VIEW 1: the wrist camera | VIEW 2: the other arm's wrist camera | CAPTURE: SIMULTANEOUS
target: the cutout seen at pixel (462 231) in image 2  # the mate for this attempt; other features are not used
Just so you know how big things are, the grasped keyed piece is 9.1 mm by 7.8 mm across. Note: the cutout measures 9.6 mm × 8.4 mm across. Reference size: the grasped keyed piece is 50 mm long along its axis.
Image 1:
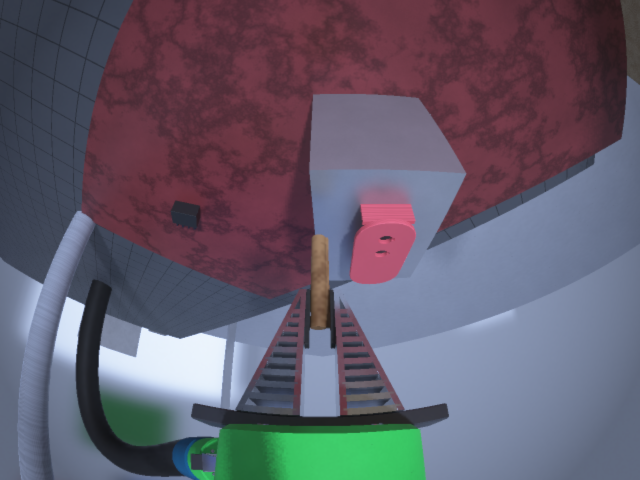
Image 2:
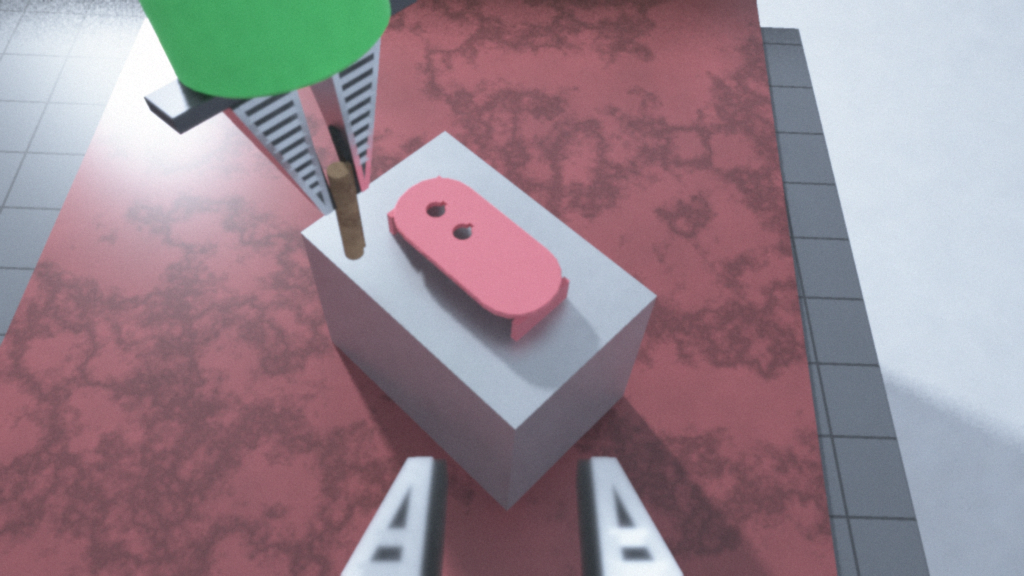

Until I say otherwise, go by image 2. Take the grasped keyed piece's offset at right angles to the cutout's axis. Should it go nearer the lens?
No

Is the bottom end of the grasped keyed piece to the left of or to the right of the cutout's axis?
left

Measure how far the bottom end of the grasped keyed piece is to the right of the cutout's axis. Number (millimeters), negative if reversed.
-44

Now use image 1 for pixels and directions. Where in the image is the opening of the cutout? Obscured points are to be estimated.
(381, 253)

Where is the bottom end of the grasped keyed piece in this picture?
(318, 238)

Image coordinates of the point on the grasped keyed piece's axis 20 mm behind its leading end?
(318, 270)

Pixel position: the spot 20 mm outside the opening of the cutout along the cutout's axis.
(385, 282)

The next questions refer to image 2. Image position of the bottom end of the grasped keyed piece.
(354, 252)

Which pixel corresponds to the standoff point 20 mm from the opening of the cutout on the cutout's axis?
(461, 200)

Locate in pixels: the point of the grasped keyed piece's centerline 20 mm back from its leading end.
(348, 221)

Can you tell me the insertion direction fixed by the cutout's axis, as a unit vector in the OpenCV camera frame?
[-0.04, 0.54, 0.84]

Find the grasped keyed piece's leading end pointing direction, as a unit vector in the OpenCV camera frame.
[-0.04, 0.54, 0.84]

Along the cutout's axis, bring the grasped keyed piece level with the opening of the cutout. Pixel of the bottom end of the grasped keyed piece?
(354, 254)

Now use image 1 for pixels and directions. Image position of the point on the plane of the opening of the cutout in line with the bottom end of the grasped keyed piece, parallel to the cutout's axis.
(318, 235)

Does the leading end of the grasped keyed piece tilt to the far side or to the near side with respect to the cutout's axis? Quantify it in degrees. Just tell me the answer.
0 degrees
